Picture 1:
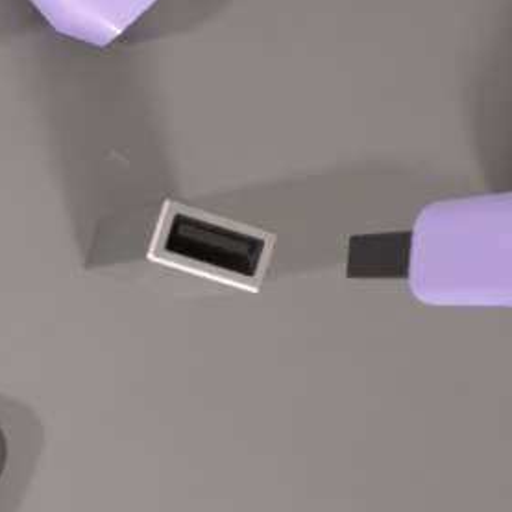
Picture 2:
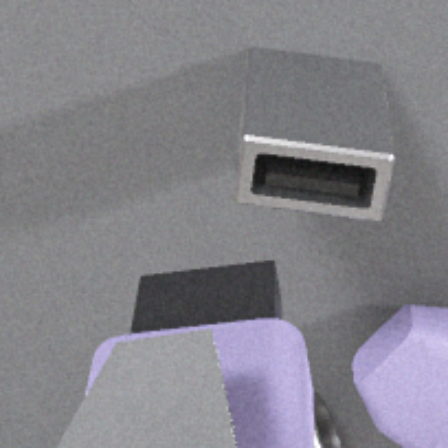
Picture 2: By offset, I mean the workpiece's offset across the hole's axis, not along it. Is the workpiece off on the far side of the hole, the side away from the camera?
No
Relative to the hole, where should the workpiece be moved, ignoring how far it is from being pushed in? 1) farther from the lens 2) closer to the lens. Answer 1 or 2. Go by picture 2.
1
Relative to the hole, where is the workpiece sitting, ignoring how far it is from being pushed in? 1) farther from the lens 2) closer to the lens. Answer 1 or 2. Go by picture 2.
2
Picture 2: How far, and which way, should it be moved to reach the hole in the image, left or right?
9 mm right
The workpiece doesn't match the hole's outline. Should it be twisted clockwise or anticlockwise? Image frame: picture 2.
clockwise
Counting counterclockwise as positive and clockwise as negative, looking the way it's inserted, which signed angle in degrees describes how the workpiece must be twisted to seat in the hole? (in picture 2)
-16°
